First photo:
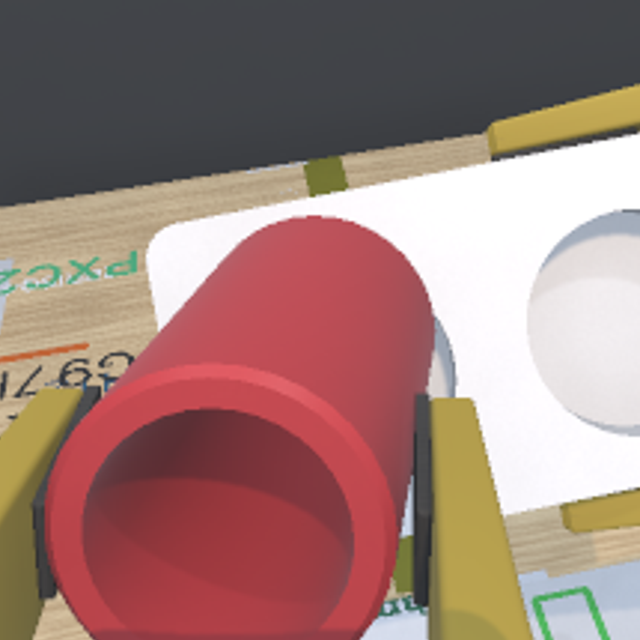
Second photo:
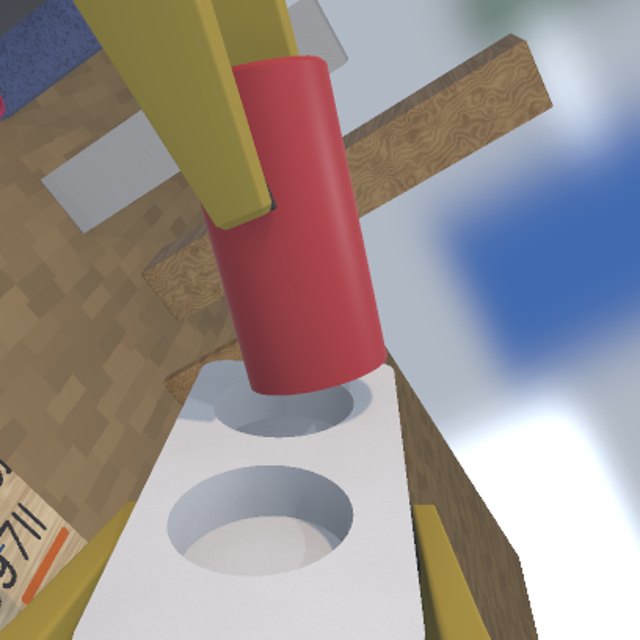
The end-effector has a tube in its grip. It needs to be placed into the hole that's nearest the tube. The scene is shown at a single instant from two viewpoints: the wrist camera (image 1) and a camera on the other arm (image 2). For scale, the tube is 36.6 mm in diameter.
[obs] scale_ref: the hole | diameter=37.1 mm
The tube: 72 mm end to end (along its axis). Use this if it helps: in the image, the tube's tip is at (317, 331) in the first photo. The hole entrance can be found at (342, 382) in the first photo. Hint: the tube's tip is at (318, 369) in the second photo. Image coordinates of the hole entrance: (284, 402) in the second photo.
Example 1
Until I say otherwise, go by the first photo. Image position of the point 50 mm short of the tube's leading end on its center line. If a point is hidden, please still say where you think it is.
(257, 456)

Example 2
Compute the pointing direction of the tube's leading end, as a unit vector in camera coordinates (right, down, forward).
[0.04, -0.19, 0.98]

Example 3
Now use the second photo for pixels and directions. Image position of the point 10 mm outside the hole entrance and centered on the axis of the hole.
(283, 368)

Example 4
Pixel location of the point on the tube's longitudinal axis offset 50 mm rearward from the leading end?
(271, 173)

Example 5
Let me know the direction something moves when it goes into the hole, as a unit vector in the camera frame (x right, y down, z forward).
[-0.02, 0.89, 0.45]

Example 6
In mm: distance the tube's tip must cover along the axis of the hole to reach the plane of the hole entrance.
9.0 mm

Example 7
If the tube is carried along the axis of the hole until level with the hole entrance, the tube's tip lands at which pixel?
(319, 400)

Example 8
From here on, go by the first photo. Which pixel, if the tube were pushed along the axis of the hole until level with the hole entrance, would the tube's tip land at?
(321, 328)

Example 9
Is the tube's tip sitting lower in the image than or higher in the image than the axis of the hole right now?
Higher

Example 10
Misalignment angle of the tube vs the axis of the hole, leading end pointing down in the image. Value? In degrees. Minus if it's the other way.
-14

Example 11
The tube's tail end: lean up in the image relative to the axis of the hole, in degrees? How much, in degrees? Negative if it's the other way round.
-14

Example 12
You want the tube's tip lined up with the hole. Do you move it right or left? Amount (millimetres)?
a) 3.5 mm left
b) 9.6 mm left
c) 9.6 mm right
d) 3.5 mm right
d

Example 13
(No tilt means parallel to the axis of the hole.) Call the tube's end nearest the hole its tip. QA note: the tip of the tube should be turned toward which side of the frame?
Left

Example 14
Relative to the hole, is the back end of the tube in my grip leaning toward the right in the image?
No
